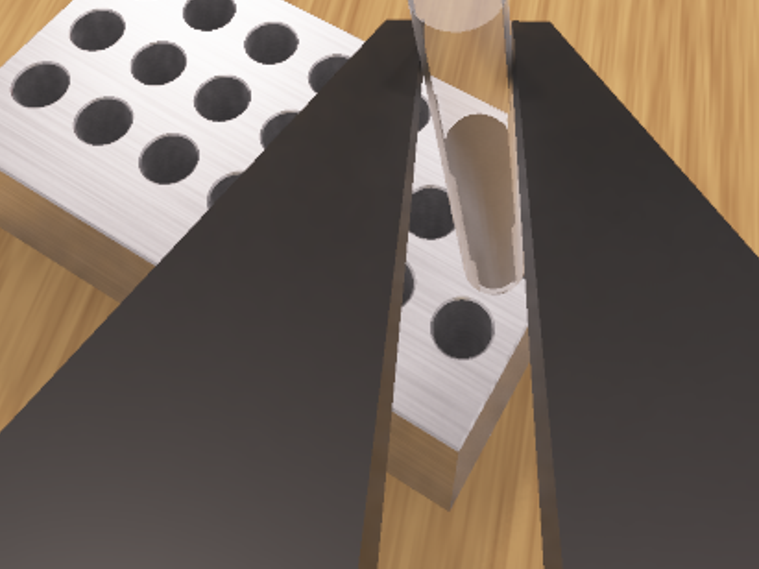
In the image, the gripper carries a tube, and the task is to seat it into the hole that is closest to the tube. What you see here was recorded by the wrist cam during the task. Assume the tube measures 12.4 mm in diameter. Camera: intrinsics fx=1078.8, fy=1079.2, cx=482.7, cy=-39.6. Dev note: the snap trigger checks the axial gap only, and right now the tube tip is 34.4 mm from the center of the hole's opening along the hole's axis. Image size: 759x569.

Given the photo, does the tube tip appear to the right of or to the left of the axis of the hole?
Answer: right
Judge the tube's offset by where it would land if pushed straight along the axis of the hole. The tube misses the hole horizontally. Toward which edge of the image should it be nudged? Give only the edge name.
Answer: left
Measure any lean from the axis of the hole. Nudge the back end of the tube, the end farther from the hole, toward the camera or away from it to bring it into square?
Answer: Away from it
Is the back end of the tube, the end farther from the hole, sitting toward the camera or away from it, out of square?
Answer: Toward the camera
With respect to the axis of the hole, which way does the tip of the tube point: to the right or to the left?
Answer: right
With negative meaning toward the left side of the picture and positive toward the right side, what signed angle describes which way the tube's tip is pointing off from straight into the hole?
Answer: +6°
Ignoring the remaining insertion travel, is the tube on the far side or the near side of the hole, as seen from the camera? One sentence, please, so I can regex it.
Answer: It is on the near side.
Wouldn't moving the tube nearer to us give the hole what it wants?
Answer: No
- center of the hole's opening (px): (462, 327)
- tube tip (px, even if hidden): (494, 265)
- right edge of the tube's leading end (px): (522, 268)
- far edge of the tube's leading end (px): (498, 238)
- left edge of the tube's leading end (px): (466, 261)
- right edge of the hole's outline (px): (492, 332)
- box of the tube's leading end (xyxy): [466, 238, 522, 293]
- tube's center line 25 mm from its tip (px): (488, 218)
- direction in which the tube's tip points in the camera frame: [0.05, 0.57, 0.82]
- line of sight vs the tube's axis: 19°
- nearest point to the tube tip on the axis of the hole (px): (471, 258)
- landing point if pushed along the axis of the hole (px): (483, 333)
